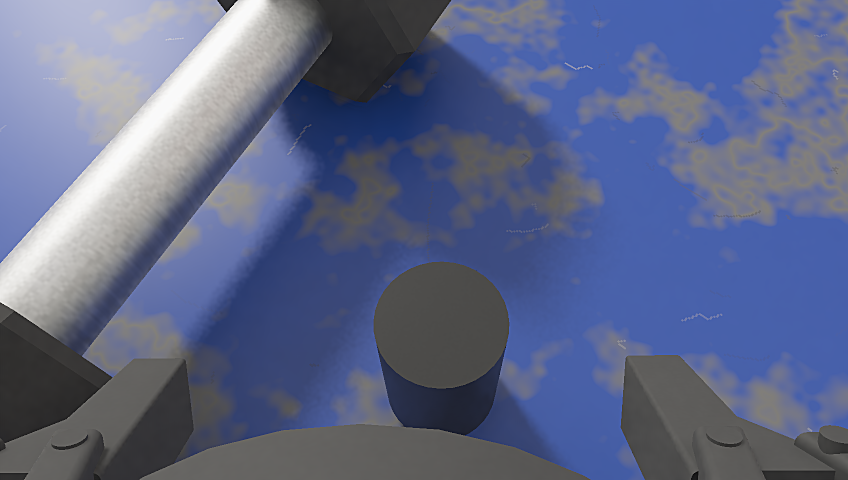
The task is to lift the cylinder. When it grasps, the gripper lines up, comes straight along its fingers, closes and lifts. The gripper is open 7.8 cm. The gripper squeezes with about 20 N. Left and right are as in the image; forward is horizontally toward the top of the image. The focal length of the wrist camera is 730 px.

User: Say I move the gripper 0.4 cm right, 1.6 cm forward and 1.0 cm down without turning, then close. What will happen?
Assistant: It's held firmly, and lifts cleanly.

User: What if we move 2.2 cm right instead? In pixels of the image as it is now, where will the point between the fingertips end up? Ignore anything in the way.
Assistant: [525, 394]

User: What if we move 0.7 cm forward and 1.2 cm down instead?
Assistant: [408, 378]

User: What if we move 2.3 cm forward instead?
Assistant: [406, 280]

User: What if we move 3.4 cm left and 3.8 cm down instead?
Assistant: [263, 444]
